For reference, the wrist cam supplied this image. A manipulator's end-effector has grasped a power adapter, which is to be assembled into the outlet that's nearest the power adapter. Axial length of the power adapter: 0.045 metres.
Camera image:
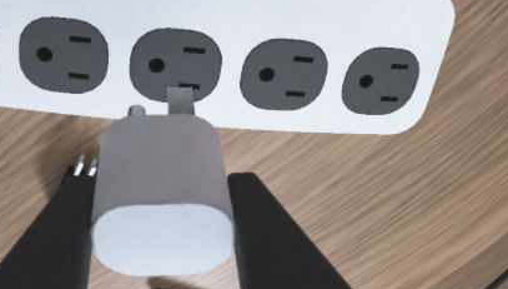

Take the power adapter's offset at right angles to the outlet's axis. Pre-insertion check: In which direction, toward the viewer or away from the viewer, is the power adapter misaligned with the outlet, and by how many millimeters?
Toward the viewer, 2.7 mm
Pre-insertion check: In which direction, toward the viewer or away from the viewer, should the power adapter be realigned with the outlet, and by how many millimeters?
Away from the viewer, 2.7 mm
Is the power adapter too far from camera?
No
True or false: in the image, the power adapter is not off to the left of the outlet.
False
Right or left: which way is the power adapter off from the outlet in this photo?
It's off to the left.
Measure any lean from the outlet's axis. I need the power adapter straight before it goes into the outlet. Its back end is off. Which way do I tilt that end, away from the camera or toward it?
Toward the camera.
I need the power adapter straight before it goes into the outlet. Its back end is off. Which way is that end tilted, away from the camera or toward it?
Away from the camera.
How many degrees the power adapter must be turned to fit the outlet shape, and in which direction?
7° clockwise
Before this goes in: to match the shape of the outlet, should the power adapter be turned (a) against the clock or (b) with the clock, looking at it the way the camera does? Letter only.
b
